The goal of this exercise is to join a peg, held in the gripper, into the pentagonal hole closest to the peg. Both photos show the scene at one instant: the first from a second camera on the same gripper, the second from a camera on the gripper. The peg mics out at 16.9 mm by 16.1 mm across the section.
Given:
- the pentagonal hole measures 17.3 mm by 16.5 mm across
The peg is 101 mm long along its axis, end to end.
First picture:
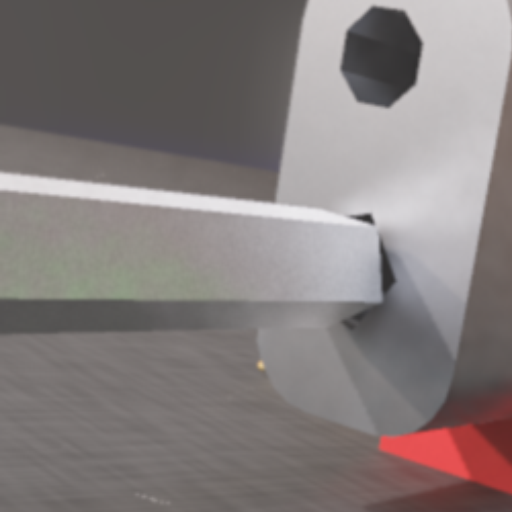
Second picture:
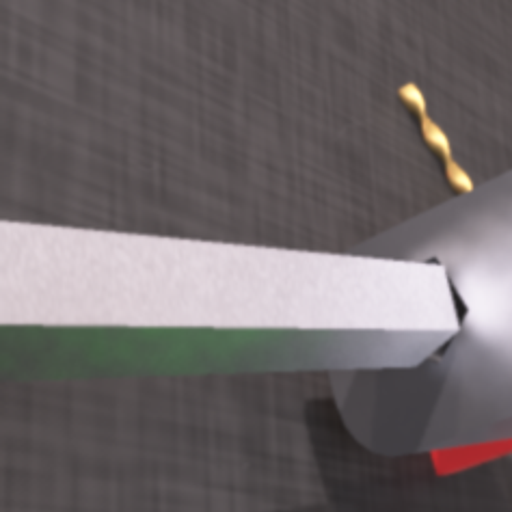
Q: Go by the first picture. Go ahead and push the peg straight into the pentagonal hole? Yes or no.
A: No. Roll the peg 20° anticlockwise, as seen from its back end. Then slide it straight in.
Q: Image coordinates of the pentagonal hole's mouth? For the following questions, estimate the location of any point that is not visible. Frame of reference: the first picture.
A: (346, 267)
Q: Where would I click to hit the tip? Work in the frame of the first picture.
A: (340, 267)
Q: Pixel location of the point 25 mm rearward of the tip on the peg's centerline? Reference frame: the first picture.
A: (208, 261)
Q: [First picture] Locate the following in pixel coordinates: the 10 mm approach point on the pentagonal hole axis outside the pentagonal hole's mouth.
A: (298, 265)
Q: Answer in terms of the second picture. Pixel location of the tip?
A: (417, 311)
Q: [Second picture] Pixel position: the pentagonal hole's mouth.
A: (423, 310)
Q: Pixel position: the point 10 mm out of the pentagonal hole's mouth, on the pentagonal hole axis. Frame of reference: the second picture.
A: (380, 309)
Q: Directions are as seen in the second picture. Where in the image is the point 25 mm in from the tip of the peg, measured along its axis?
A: (300, 306)
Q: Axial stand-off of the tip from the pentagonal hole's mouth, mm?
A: 1.3 mm
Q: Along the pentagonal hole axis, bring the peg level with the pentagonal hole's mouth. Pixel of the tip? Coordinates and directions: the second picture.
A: (423, 311)
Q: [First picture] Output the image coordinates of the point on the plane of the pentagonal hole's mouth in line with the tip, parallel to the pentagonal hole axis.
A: (346, 268)
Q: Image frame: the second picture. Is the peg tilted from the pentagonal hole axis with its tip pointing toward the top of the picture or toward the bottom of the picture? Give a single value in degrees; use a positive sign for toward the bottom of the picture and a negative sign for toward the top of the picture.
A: 0
